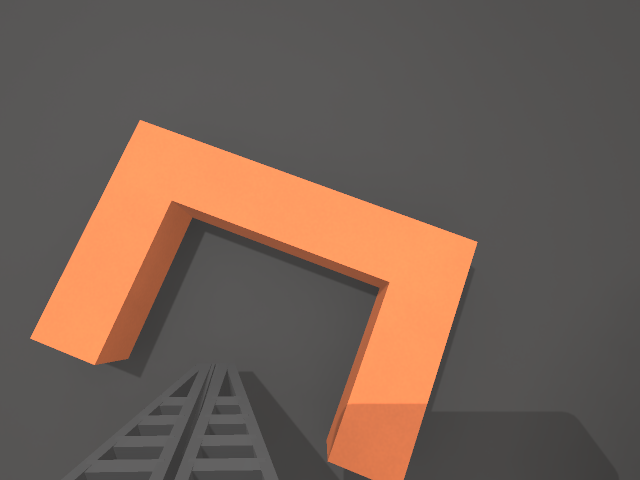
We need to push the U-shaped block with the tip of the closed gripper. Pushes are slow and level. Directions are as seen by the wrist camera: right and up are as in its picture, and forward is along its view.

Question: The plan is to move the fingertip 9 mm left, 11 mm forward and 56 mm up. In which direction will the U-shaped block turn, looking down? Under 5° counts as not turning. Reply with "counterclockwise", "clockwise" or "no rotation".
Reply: clockwise

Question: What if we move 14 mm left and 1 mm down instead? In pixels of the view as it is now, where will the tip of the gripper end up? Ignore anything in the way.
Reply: (161, 385)
